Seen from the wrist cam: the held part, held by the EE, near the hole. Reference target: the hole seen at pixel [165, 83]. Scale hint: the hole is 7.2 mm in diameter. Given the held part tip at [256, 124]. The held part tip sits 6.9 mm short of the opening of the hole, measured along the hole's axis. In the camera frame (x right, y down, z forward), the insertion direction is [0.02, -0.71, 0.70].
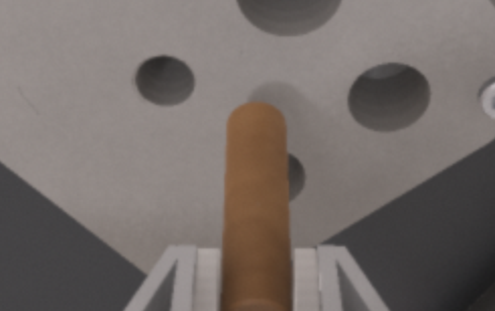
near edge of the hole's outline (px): [165, 58]
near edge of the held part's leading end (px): [258, 99]
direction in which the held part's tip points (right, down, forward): [0.02, -0.71, 0.70]
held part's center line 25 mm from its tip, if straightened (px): [256, 275]
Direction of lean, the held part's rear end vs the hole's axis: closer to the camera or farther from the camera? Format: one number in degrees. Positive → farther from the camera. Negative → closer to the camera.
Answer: 0
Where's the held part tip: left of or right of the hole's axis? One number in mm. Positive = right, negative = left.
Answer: 11
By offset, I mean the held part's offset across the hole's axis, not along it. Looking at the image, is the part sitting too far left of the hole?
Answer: No
